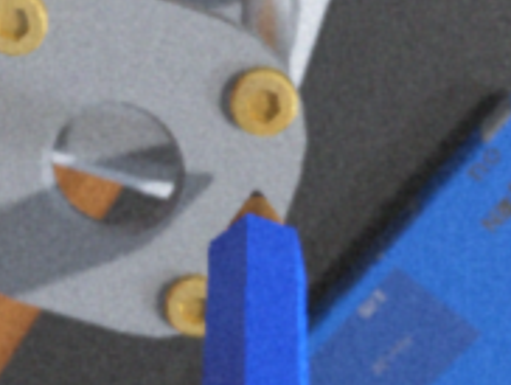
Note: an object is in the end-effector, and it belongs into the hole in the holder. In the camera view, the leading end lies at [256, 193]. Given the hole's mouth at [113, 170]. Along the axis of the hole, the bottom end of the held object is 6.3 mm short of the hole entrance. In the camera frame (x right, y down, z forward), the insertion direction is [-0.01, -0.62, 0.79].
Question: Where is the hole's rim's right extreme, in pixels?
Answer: [176, 178]
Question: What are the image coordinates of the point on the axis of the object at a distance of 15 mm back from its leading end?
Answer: [256, 282]
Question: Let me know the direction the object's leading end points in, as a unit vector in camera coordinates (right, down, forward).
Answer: [-0.01, -0.69, 0.72]
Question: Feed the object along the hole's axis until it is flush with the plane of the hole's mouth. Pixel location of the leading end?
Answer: [257, 166]
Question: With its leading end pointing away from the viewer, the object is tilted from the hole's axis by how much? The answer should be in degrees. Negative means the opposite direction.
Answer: -6
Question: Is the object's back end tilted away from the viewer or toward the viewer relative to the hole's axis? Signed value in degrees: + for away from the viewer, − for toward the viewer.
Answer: 6
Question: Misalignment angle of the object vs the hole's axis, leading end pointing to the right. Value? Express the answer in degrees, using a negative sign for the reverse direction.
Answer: -1
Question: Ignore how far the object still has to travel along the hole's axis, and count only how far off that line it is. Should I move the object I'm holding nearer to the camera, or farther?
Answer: I should move it farther.
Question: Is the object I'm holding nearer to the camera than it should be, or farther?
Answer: It's nearer than it should be.
